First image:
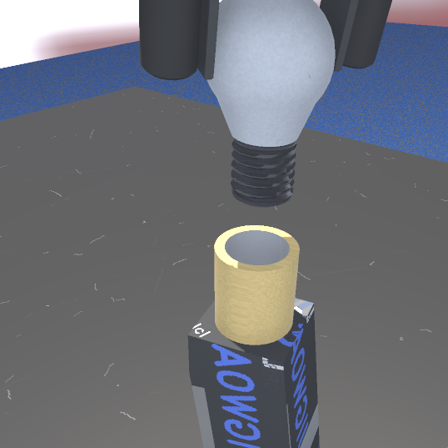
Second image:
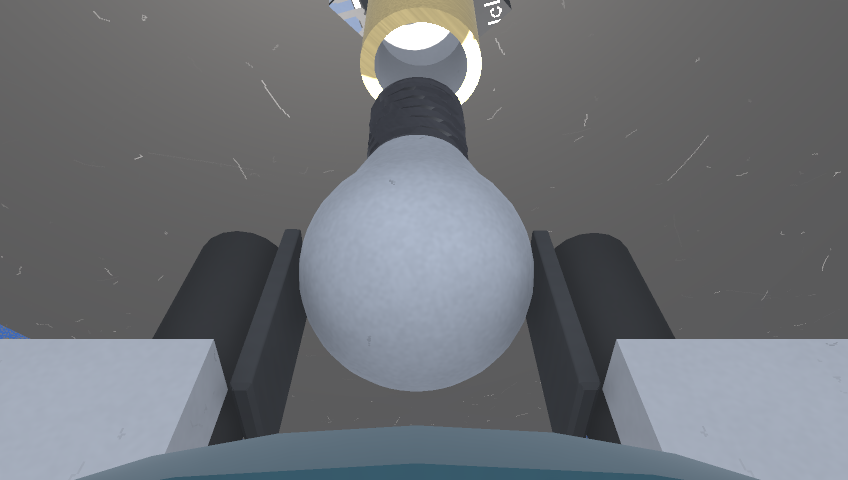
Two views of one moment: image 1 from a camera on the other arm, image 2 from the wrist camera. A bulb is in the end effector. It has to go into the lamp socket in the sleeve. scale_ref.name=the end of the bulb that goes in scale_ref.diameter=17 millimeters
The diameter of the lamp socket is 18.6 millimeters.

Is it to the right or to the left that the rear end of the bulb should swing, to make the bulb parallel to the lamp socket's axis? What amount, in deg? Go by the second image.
0 deg

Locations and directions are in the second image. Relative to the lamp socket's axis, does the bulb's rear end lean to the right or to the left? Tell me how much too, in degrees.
0 deg

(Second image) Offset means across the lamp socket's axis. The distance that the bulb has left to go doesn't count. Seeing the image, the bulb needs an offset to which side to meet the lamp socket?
The right
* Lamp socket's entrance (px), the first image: [257, 246]
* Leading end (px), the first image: [261, 193]
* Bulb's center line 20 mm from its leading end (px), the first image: [265, 122]
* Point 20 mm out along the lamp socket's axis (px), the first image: [260, 183]
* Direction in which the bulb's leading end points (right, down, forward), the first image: [-0.07, 0.84, 0.54]
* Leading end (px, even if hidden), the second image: [417, 116]
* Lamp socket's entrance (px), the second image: [420, 67]
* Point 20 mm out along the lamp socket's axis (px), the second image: [421, 127]
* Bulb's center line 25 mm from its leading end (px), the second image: [417, 213]
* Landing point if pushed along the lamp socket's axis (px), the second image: [417, 67]
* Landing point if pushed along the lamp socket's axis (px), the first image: [259, 246]

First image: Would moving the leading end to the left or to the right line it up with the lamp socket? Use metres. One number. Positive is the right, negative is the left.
-0.001
